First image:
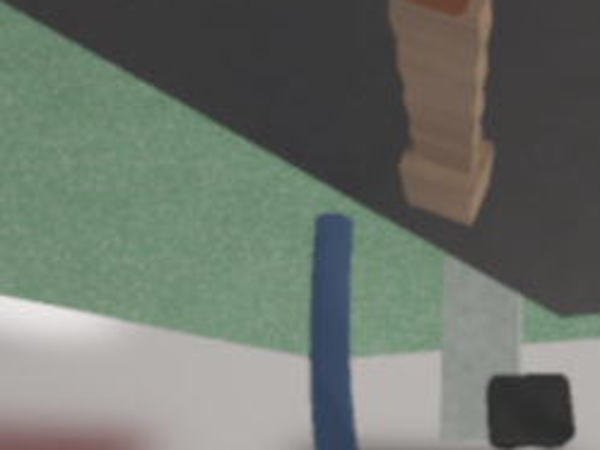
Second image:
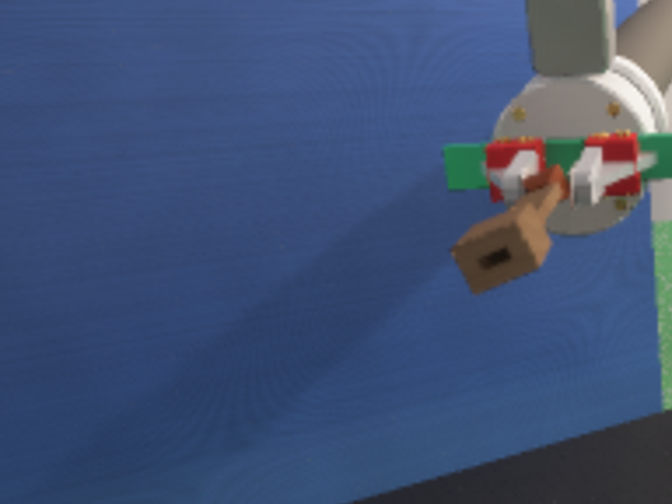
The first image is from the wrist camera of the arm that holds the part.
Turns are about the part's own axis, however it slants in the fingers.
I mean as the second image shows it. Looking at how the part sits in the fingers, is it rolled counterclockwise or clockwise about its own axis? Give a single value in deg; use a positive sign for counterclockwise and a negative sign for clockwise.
+20

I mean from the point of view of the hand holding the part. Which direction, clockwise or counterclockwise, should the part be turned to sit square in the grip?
Counterclockwise

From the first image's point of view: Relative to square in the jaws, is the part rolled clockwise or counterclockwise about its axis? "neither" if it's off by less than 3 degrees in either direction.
Clockwise
